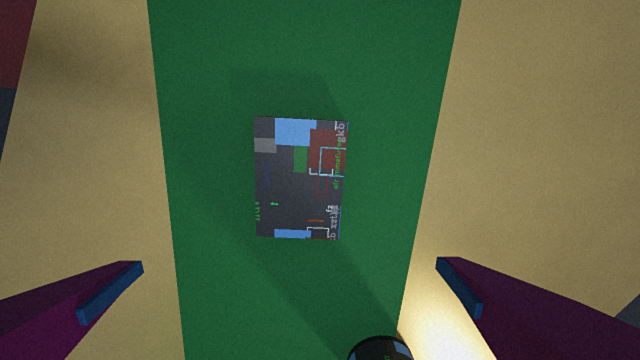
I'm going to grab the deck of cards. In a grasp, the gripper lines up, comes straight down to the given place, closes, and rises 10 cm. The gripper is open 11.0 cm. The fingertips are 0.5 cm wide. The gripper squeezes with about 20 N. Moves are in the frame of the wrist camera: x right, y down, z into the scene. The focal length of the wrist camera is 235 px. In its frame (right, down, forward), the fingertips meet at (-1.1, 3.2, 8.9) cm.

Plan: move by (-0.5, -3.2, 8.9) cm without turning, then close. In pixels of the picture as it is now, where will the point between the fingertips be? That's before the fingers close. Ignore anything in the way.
(298, 179)

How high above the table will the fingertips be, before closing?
0.8 cm

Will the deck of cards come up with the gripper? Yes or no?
Yes
